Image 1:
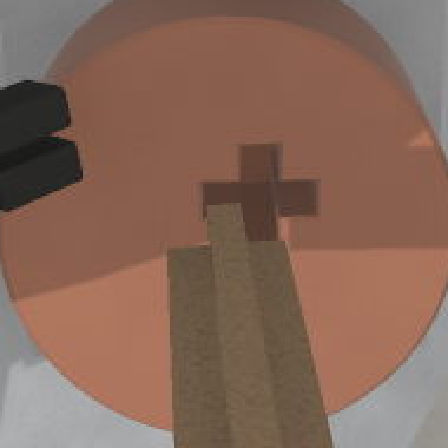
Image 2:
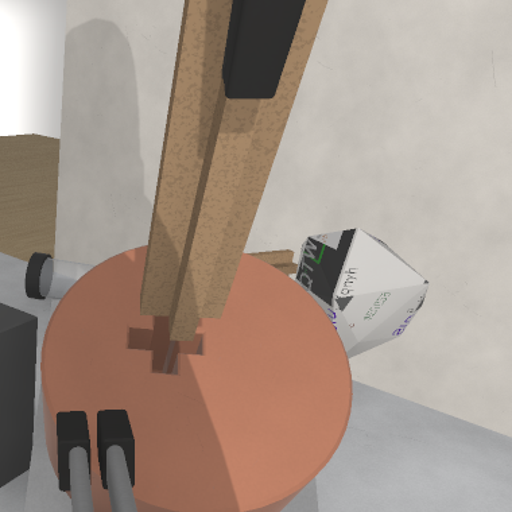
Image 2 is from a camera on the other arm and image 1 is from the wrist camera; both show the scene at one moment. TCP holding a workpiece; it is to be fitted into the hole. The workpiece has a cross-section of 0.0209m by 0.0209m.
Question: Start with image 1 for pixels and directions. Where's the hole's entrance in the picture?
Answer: (260, 200)
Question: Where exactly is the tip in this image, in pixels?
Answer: (227, 258)
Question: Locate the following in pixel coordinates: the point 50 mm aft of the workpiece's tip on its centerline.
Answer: (245, 400)
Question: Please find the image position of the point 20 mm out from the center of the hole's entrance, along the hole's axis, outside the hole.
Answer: (263, 241)
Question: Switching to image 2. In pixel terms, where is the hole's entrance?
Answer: (166, 339)
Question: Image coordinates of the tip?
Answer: (179, 307)
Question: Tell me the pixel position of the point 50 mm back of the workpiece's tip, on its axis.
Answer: (217, 152)
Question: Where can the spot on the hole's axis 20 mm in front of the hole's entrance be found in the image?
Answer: (176, 301)
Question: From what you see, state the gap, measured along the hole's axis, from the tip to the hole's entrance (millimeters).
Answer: 26.9 mm
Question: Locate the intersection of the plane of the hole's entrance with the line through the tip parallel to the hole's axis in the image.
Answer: (165, 359)
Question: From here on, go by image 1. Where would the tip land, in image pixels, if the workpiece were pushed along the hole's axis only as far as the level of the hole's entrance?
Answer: (225, 201)
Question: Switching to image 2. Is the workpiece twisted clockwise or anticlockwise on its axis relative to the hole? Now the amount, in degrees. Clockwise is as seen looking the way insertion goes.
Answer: Anticlockwise, 2.4°
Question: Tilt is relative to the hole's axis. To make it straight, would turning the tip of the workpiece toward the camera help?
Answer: No
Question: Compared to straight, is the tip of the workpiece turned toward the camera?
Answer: Yes
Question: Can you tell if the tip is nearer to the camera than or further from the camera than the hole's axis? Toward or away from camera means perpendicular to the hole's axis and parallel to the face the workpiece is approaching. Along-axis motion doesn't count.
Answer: Nearer
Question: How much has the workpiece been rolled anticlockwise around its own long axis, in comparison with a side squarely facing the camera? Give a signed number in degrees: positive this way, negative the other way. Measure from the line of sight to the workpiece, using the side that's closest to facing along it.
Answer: 12.7
